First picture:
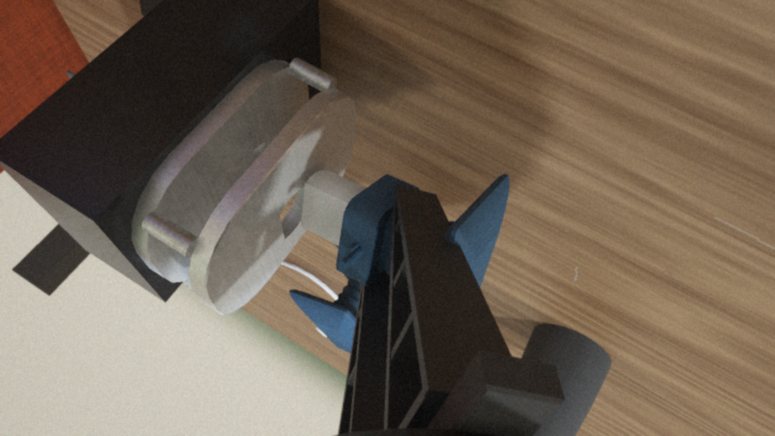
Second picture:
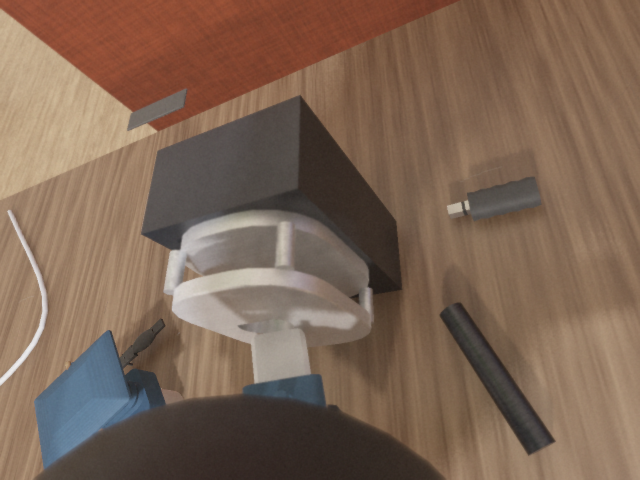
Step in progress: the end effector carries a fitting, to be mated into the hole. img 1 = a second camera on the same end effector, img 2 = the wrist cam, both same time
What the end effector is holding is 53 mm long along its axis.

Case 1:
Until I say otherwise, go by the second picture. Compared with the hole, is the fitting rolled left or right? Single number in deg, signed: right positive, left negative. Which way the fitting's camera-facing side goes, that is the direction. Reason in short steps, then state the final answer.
Across its tip, its midline runs from [252, 340] to [303, 332]
Matched to the hole, that would run from [256, 344] to [299, 328]
So it's rolled about 27° right
Final answer: 27

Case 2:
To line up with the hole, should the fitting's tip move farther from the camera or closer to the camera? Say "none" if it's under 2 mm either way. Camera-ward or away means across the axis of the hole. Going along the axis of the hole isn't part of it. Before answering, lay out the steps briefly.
The second picture: tip at [277, 336], hole at [265, 326]
The first picture: tip at [313, 197], hole at [293, 213]
Let g be the gap along the axis, d the offset away from the second picture's camera, and s the offset to the right in the second picture
s ≈ 4.2 mm
In the second picture it looks 3.3 mm out along the axis: 0.96 g + 0.27 d = 3.3
In the first picture it looks -6.9 mm across the axis (down is positive): -0.58 d - 0.81 s = -6.9
Solving: g = 1.7 mm, d = 6.0 mm
Final answer: Closer

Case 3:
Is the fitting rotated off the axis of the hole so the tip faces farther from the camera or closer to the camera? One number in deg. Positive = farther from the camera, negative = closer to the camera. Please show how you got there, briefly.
If it were straight, the fitting would be seen about 76° from end-on
It's seen about 70° from end-on
Its rear end leans 76 - 70 = 6° closer to the camera, so its tip points farther from the camera
Final answer: 6
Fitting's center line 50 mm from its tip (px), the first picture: [468, 272]
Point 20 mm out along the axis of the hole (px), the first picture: [352, 249]
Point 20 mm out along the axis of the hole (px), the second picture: [262, 390]
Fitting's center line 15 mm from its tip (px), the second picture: [283, 381]
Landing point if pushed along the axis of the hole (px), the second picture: [278, 331]
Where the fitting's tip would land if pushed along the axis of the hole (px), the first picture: [308, 195]

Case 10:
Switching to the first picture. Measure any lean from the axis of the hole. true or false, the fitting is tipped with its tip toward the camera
false

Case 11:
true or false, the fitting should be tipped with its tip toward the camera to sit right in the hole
true
